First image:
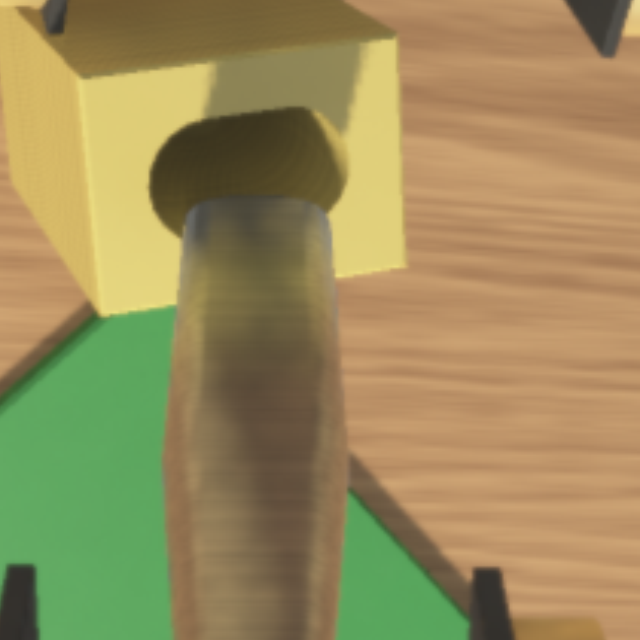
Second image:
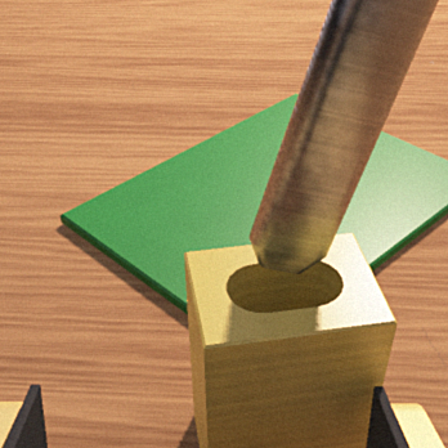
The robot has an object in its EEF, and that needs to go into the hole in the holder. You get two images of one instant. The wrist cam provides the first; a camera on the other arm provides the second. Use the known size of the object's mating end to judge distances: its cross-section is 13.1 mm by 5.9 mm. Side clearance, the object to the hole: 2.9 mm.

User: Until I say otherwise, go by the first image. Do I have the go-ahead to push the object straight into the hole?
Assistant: Not yet. Tilt the object's tail end 17° right and 5° up in the image, pivoting on its leading end. Turn it 3° counterclockwise, as seen from its tail end. Move the object 3.2 mm up in the image. Then slide it straight in.

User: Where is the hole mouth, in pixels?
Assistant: (250, 175)

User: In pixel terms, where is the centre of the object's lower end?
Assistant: (257, 213)

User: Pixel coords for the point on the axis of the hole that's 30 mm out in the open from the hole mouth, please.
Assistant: (360, 279)

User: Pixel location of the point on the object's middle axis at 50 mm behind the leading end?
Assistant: (255, 490)

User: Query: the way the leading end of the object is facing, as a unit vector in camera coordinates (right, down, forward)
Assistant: [-0.02, -0.44, 0.90]

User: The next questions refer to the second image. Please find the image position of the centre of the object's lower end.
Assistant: (280, 265)

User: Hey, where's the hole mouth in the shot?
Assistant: (284, 284)

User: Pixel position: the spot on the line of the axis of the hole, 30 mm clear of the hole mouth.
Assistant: (297, 112)

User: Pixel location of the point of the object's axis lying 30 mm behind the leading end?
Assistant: (350, 87)

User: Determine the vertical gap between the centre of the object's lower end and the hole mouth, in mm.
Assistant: 1.3 mm

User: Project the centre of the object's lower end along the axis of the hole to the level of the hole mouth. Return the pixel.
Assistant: (280, 271)

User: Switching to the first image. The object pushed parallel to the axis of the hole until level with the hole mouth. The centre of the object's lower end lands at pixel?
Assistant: (253, 209)
